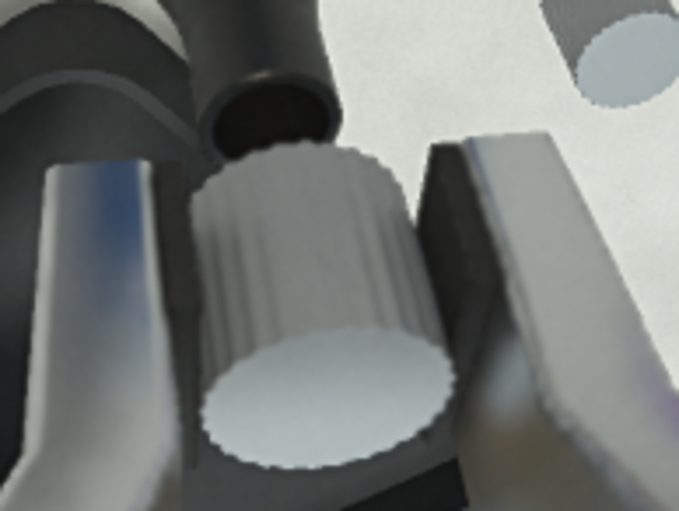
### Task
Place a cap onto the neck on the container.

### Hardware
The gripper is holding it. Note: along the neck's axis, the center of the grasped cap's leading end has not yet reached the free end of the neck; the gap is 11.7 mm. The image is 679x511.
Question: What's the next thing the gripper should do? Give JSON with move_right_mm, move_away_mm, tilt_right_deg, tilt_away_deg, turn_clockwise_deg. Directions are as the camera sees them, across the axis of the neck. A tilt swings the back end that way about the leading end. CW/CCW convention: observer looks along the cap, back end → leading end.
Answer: {"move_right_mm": -0.2, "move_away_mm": -0.2, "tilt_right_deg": 0, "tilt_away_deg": 0, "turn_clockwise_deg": 0}
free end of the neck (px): [271, 128]
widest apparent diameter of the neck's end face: 146 px
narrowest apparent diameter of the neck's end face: 103 px
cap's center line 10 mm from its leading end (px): [312, 315]
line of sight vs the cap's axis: 49.6 deg
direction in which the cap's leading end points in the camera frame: [-0.05, -0.69, 0.73]
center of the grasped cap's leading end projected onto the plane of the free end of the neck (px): [274, 129]
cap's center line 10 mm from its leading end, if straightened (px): [312, 315]
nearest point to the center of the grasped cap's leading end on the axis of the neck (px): [290, 222]
